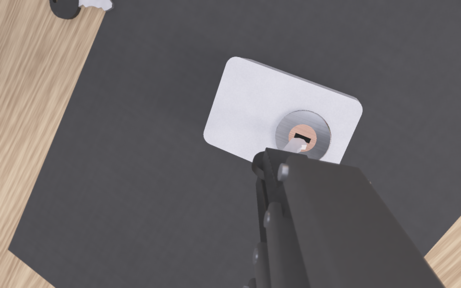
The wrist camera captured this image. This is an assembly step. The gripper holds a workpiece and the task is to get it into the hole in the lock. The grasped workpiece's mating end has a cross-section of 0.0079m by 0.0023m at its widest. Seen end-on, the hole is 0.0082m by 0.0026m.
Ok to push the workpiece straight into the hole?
No. Tilt the workpiece's back end 6 deg right and 8 deg up in the image, pivoting on its tip. Turn it 4 deg clockwise, as seen from its back end. Then guide it straight in.

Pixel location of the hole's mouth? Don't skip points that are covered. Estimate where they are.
(302, 138)

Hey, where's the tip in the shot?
(300, 140)

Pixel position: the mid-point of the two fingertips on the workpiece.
(280, 170)

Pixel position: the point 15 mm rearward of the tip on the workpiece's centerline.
(293, 151)

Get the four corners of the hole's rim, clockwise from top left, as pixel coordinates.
(295, 132), (311, 138), (309, 143), (293, 137)

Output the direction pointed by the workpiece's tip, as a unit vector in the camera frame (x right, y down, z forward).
[0.39, -0.31, 0.87]

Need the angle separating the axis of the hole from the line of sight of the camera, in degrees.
11 deg

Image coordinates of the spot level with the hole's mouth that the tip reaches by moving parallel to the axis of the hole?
(302, 138)

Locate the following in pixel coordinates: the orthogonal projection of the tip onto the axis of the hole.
(300, 140)
